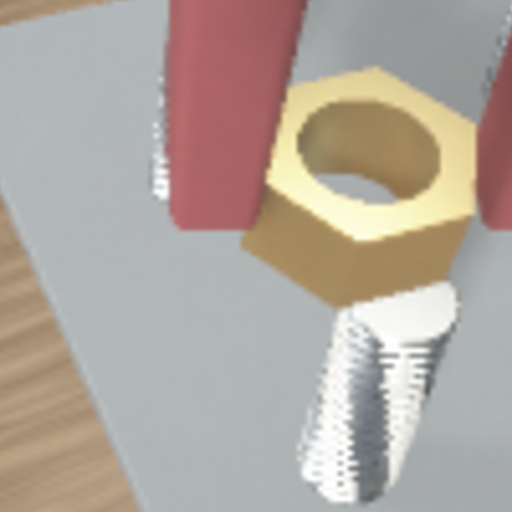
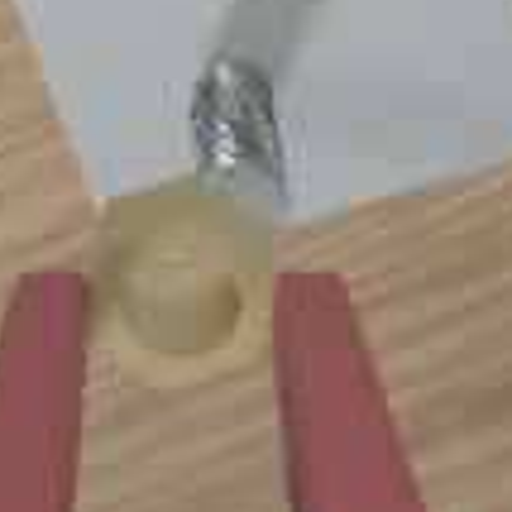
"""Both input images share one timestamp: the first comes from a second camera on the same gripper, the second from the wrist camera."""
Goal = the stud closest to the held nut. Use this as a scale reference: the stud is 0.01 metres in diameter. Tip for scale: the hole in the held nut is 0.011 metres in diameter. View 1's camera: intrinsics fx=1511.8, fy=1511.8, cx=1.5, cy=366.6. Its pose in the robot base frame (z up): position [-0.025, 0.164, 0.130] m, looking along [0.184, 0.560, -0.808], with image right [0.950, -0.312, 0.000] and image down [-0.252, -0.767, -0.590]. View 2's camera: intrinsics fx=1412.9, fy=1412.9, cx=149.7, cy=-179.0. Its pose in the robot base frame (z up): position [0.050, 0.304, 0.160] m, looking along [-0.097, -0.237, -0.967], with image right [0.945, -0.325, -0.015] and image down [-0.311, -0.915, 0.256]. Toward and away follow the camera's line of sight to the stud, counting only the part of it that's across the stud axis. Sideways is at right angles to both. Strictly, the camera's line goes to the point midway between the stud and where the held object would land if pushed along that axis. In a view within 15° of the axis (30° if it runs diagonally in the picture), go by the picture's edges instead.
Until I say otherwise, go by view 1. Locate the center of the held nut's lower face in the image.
[345, 223]

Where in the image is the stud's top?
[403, 299]

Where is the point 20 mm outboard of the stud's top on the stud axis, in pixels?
[460, 131]

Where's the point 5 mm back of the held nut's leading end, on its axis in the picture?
[358, 181]

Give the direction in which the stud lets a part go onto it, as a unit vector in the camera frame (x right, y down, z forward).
[0.00, 0.59, 0.81]

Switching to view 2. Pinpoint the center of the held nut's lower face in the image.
[178, 254]

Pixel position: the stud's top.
[242, 206]

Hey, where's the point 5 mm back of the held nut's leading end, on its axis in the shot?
[179, 284]

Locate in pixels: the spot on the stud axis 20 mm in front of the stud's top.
[252, 322]

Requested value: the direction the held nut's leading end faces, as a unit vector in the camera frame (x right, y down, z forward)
[-0.01, -0.27, 0.96]

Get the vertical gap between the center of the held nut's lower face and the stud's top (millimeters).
9 mm

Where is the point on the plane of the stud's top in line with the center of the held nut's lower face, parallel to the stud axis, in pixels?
[177, 204]

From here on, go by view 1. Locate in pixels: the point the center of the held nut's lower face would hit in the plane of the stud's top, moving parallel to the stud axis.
[325, 296]

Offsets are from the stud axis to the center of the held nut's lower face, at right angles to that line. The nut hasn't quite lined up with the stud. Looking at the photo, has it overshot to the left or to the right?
It has overshot to the left.

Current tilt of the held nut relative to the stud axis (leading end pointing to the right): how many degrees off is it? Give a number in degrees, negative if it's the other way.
-2

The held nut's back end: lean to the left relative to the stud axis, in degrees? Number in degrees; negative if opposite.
-2
